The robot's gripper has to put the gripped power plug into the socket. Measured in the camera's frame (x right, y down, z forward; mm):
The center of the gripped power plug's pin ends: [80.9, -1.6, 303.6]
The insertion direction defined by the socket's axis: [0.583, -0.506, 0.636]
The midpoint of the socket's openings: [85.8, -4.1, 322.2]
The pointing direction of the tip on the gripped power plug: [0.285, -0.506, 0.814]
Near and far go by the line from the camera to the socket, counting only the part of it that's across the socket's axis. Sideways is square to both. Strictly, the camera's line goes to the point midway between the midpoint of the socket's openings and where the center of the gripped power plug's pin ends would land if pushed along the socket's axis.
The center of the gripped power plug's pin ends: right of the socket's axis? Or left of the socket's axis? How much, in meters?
0.002 m right
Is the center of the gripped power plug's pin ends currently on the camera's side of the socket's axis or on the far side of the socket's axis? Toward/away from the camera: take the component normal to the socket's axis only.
Camera's side
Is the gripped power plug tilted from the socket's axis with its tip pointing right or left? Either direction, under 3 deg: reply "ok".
Left
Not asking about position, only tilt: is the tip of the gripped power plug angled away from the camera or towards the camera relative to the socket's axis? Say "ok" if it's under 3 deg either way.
Away
